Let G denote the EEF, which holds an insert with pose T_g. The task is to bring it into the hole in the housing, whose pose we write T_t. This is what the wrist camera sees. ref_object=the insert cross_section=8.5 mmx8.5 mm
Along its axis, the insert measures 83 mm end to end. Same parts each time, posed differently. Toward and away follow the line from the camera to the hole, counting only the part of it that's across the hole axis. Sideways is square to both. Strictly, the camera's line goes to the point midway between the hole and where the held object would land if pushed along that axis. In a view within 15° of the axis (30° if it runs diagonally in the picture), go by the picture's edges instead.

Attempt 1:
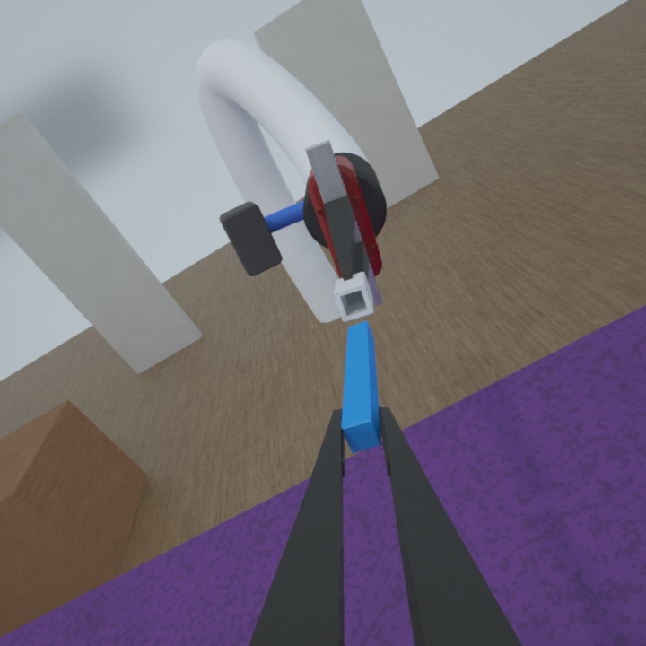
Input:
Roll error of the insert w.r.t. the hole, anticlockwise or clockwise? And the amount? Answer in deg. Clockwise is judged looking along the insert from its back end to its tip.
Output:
Anticlockwise, 2°

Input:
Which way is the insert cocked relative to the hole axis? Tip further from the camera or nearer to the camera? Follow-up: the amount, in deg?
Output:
0°

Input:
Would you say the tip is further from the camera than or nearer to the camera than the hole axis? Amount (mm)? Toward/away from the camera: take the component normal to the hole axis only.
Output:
Further, 9.9 mm

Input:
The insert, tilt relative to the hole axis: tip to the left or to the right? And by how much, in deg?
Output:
0°
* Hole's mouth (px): [353, 303]
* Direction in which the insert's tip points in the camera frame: [0.07, -0.32, 0.94]
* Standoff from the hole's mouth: 9.8 mm

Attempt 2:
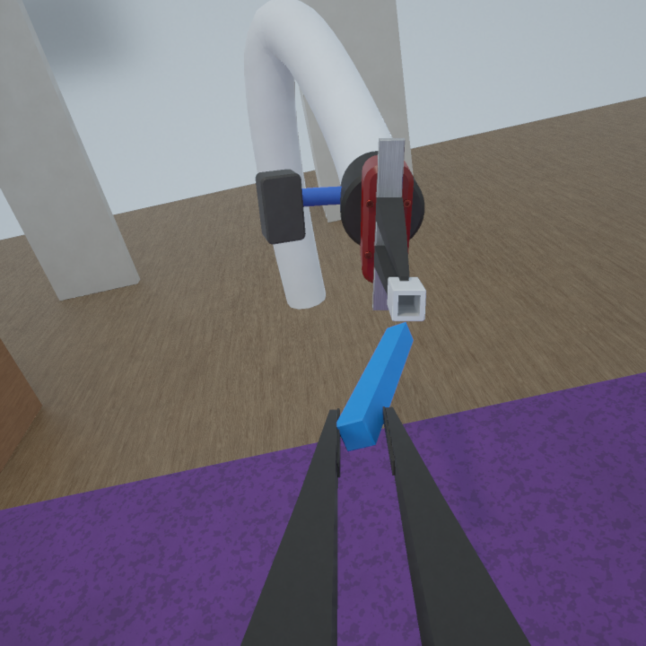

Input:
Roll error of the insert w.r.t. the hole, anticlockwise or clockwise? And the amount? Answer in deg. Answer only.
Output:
Anticlockwise, 24°

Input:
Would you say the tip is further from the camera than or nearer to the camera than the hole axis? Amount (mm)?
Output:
Further, 6.0 mm

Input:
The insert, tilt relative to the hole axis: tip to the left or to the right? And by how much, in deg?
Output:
Right, 14°
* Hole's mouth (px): [409, 305]
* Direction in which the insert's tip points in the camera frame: [0.29, -0.31, 0.91]
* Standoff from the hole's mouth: 12.6 mm

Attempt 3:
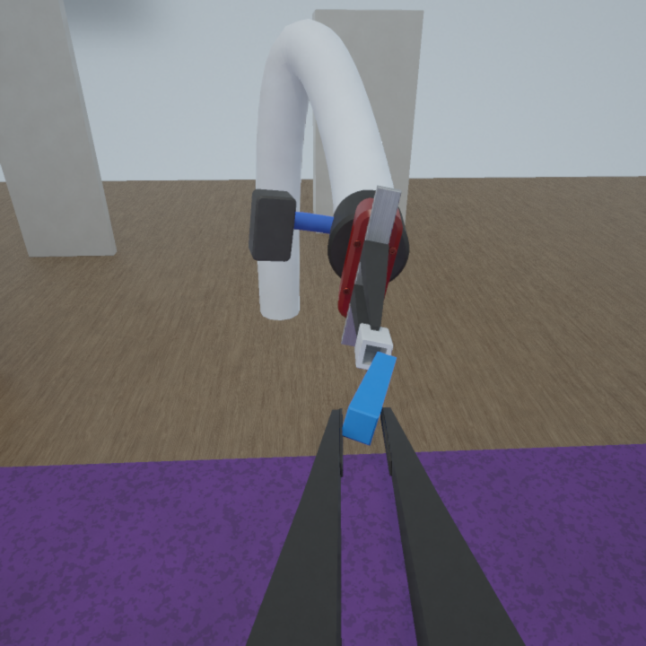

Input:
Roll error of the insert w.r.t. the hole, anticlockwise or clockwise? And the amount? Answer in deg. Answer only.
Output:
Clockwise, 4°

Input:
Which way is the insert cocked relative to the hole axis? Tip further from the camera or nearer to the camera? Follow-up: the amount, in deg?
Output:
Further, 12°

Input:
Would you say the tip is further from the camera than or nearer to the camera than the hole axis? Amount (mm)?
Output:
Nearer, 0.9 mm

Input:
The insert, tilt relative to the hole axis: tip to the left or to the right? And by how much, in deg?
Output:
Right, 7°
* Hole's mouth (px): [374, 356]
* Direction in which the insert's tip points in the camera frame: [0.20, -0.13, 0.97]
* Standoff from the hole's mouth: 12.9 mm

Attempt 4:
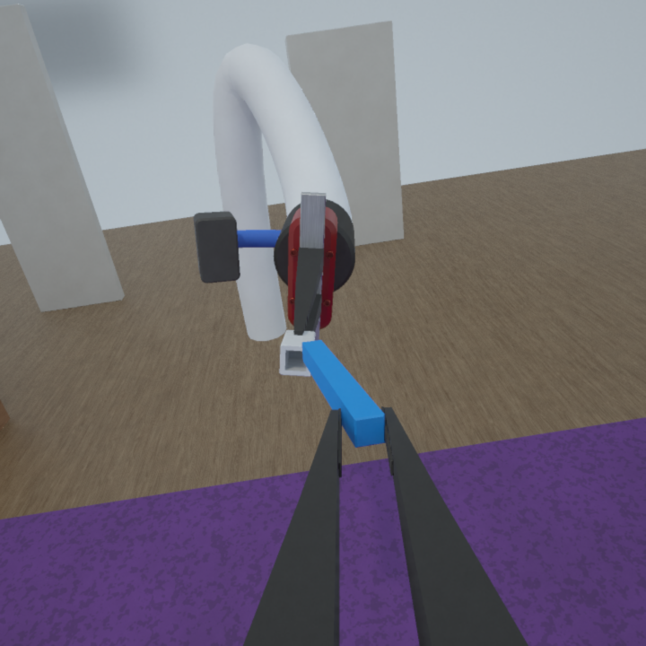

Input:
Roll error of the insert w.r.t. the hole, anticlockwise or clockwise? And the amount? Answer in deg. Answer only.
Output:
Anticlockwise, 7°

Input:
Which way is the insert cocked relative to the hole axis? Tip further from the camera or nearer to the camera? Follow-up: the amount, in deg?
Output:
Further, 6°

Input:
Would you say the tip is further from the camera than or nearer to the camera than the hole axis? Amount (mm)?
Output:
Nearer, 9.4 mm

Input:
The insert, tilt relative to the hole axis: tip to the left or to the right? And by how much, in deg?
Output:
Left, 13°
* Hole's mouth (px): [295, 360]
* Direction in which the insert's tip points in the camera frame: [-0.21, -0.21, 0.96]
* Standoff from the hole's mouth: 8.6 mm
